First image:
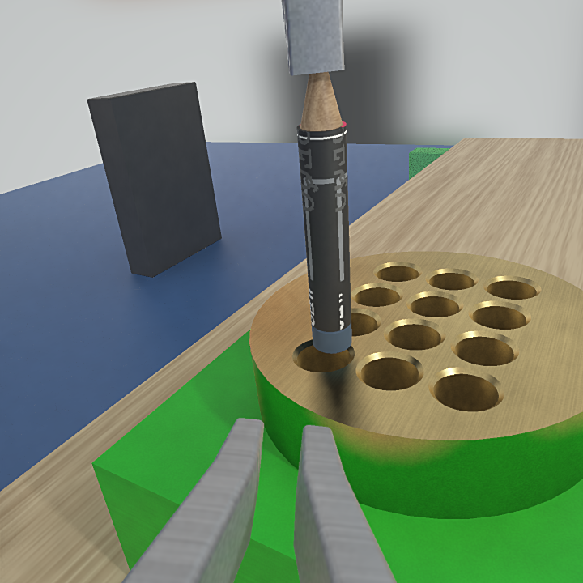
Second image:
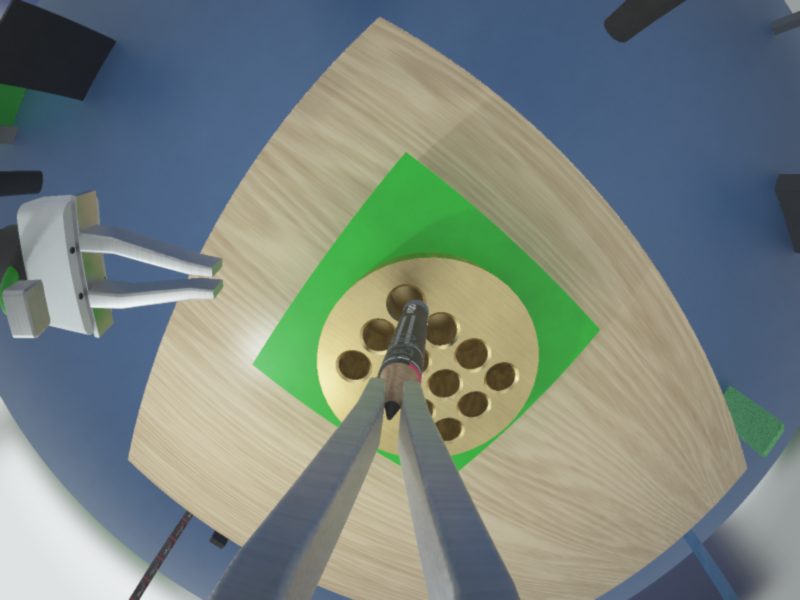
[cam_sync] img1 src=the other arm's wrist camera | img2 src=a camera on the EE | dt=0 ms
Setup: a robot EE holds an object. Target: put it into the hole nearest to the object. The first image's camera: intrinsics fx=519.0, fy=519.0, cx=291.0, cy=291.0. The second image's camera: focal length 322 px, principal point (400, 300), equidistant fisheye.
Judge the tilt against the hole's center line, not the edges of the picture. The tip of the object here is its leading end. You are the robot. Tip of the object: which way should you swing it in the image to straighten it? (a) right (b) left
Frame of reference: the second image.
b
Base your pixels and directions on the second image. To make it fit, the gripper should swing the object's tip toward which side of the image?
Left
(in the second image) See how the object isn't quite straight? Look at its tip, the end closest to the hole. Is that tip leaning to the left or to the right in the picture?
Right
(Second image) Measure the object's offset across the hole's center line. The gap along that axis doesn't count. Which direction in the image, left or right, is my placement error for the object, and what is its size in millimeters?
Right, 7.1 mm
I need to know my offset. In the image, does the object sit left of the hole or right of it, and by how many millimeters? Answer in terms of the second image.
Right of it, 7.1 mm
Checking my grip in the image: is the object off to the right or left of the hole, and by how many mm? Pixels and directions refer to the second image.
Right, 7.1 mm
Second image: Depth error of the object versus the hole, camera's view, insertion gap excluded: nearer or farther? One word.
farther
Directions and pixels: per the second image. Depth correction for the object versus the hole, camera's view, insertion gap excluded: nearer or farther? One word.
nearer
